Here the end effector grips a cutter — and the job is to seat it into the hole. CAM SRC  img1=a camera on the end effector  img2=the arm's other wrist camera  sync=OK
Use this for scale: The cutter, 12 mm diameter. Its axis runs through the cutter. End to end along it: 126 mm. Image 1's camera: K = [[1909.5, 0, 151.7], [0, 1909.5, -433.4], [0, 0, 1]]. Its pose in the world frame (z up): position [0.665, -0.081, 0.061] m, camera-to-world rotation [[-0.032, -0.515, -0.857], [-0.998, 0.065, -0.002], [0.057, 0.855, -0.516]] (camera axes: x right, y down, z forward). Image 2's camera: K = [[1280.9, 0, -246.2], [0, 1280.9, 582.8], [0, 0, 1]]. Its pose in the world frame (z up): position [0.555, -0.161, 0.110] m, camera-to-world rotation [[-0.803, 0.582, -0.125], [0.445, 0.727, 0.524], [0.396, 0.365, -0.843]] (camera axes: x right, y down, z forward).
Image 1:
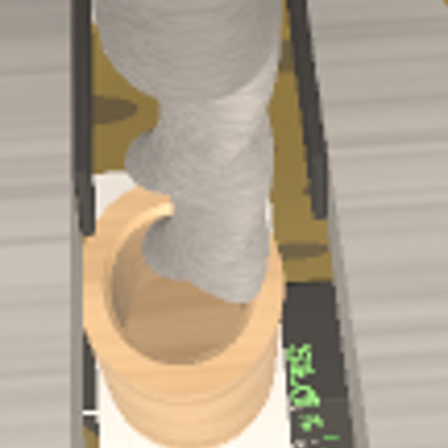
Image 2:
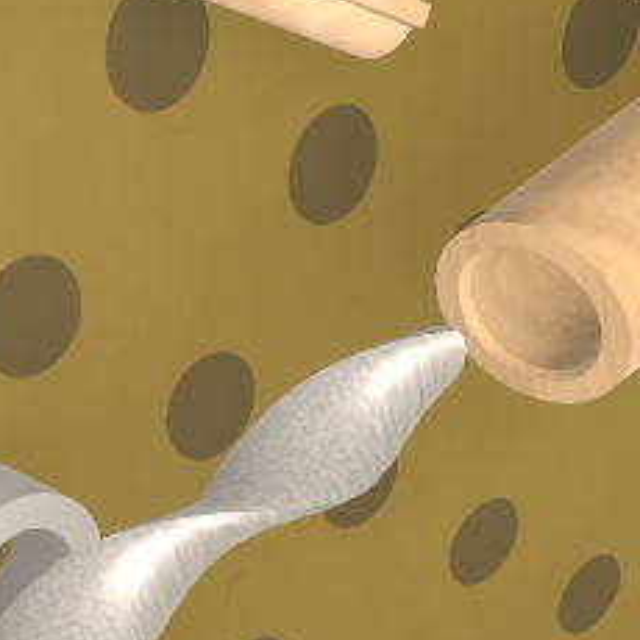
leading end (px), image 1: x=206, y=258
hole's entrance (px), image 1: x=179, y=282
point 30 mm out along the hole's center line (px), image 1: x=170, y=216
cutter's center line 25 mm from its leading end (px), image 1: x=201, y=192
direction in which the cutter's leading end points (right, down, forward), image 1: [0.04, 0.53, 0.85]
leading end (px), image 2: x=433, y=361
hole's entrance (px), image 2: x=526, y=314
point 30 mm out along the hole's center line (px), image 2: x=301, y=488
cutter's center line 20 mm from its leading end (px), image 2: x=275, y=478
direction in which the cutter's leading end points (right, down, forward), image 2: [0.81, -0.58, 0.11]
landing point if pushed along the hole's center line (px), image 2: x=525, y=291
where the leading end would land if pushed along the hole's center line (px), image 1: x=208, y=283
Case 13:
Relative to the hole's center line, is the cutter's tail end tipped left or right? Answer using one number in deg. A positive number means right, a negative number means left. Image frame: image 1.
0
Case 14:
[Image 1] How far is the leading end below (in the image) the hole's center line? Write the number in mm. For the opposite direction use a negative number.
0.1
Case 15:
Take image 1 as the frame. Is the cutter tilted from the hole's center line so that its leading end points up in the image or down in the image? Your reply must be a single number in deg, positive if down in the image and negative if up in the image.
1
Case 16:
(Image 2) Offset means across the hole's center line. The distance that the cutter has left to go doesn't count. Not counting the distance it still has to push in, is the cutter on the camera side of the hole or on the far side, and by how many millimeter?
On the camera side, 2.1 mm.
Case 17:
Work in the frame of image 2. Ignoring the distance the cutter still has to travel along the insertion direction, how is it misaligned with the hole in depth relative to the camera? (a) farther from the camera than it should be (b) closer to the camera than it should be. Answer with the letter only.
b
